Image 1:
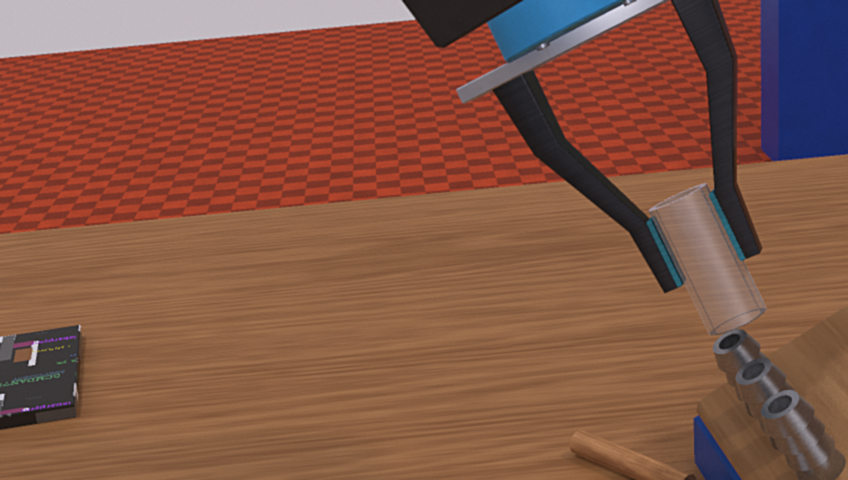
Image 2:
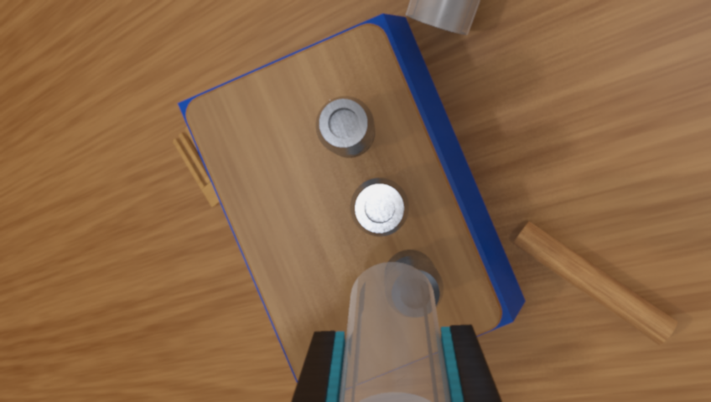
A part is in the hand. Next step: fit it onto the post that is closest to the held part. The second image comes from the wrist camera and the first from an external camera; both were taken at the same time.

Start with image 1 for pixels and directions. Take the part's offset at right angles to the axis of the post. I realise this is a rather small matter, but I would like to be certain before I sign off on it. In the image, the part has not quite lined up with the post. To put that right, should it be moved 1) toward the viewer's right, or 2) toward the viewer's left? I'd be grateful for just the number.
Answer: 2

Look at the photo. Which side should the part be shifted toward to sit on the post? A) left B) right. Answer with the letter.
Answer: A

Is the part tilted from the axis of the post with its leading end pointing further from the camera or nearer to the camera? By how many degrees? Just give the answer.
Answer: Nearer, 18.2°

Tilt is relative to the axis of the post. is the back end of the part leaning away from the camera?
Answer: yes

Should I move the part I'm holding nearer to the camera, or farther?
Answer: I should move it farther.

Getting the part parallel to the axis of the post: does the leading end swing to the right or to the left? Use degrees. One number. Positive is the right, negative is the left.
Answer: 6.7

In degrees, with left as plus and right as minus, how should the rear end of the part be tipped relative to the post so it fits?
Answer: +6.7°

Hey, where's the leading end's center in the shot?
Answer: (737,321)

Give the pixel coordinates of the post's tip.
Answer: (729,341)

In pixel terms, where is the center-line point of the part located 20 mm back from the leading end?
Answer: (713,271)

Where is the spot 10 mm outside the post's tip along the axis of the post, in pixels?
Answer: (715,320)

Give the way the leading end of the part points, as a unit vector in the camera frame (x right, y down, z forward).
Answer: [0.44, 0.90, 0.04]

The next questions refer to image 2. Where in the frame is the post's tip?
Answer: (415,293)

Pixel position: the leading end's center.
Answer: (392,298)

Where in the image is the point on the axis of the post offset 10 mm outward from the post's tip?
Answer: (418,301)

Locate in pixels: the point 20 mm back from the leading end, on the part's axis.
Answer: (393,344)

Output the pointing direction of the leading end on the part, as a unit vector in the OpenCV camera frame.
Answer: [0.04, -0.36, 0.93]

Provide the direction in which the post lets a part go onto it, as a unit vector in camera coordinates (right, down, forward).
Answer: [0.04, -0.02, 1.00]

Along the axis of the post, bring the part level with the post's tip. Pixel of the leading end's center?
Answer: (391,293)

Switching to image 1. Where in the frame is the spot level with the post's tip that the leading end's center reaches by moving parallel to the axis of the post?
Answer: (746,334)
